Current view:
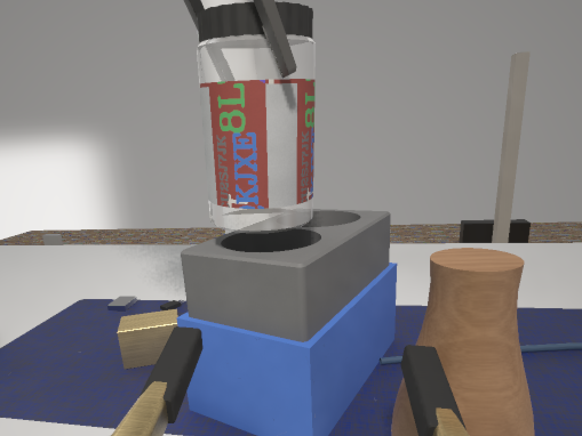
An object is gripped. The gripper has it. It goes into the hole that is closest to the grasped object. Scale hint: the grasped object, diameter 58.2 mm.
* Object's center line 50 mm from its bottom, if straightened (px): (255, 127)
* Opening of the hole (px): (270, 239)
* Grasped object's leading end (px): (261, 219)
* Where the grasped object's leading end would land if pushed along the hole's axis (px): (263, 241)
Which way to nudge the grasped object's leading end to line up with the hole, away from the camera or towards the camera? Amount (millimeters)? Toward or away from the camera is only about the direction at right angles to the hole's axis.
Hard to tell from this view: probably between 3.0 mm away and 16.0 mm away. A closer look or another angle would help.
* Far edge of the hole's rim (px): (269, 228)
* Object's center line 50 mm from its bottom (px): (258, 127)
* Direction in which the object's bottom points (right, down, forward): [0.03, 0.92, 0.39]
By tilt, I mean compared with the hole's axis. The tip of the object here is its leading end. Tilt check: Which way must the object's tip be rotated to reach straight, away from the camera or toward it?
The tip must be rotated 4.6° toward the camera.
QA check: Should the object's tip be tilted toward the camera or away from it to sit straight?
The tip should be tilted 4.6° toward the camera.
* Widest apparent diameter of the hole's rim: 101 px
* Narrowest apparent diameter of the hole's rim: 23 px
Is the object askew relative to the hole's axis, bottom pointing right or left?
Left
